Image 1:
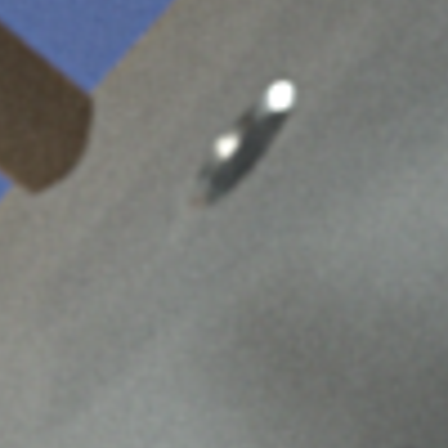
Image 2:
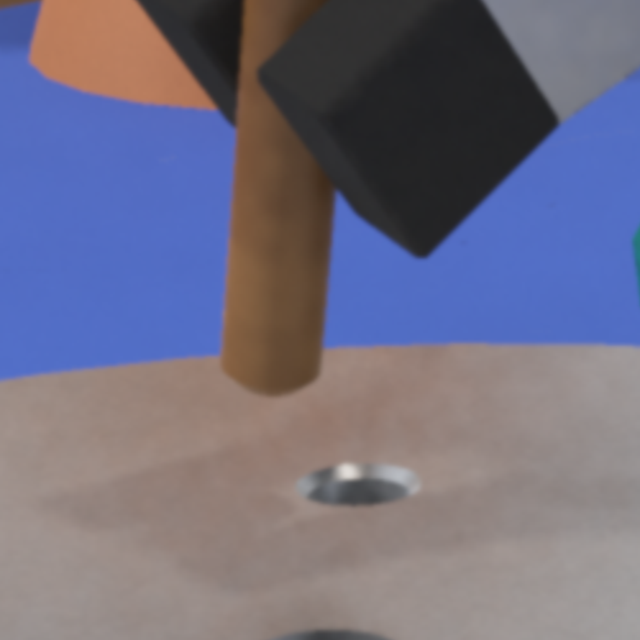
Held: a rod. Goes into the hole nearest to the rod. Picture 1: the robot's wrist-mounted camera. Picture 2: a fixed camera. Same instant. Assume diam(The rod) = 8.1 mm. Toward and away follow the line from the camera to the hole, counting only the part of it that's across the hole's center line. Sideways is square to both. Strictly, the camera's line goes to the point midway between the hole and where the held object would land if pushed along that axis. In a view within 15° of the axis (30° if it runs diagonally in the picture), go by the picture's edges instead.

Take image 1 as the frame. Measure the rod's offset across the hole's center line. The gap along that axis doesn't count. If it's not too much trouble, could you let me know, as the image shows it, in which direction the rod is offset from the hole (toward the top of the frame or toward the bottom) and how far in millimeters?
Toward the bottom of the frame, 8.2 mm
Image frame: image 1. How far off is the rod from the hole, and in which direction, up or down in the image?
8.2 mm down
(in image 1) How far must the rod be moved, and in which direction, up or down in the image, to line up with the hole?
8.2 mm up
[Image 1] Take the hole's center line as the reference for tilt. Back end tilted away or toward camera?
toward
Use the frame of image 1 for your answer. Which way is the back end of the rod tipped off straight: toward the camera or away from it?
The back end is tipped toward the camera.
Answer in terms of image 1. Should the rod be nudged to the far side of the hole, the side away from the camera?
No
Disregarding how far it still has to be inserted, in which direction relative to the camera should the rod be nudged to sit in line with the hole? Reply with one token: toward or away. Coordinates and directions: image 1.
toward
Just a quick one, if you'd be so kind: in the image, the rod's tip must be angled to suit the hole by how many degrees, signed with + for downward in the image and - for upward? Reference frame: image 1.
+3°
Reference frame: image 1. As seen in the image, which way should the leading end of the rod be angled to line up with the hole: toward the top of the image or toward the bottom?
bottom
